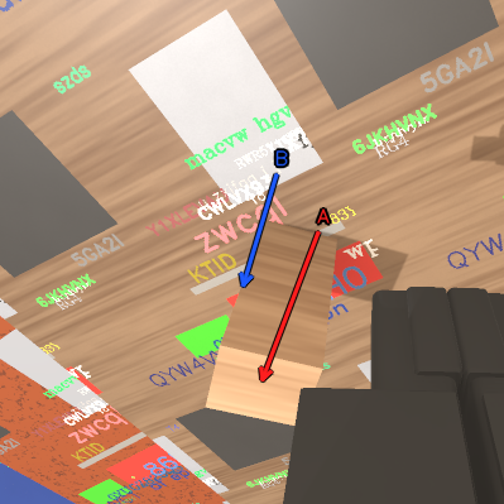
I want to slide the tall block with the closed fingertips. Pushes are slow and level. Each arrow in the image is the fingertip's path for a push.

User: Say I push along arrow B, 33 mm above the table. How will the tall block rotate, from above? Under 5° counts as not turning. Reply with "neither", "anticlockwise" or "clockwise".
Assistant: anticlockwise
